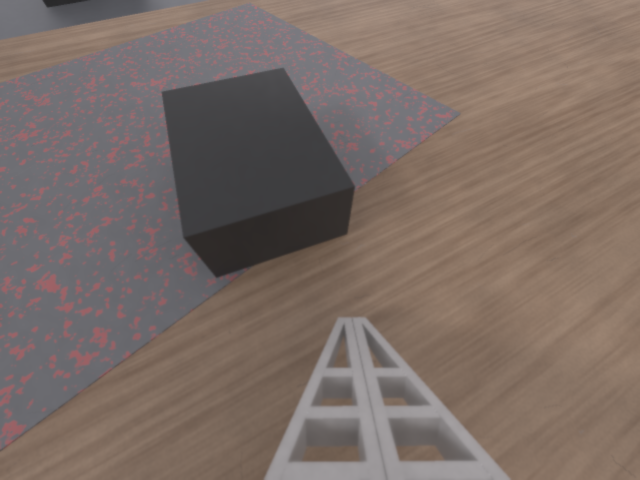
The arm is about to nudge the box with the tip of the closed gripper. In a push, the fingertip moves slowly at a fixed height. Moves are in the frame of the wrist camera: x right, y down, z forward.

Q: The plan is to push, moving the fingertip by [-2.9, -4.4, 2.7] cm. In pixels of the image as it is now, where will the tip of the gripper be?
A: [272, 195]

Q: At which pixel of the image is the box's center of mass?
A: [253, 162]

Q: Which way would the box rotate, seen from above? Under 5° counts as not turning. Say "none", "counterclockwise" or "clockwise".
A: none
